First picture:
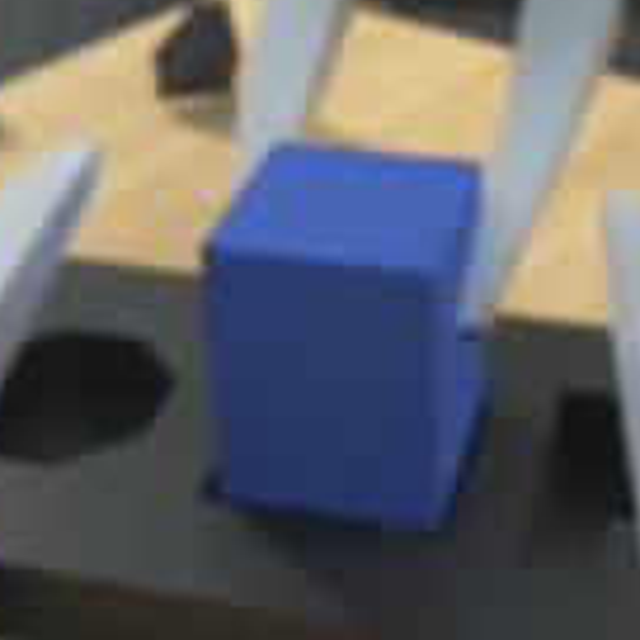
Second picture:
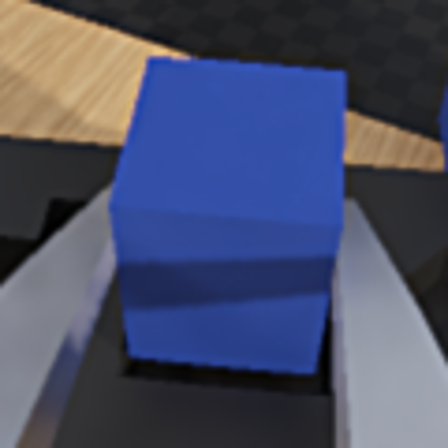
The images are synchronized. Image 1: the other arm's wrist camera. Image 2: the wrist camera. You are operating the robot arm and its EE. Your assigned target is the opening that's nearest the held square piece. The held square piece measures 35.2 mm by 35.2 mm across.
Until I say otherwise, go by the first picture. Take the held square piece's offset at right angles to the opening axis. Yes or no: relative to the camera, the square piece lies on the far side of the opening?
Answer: No

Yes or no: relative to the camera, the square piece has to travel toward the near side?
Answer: No

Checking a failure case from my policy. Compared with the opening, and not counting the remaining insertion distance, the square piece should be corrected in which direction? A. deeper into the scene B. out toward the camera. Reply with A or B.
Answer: A
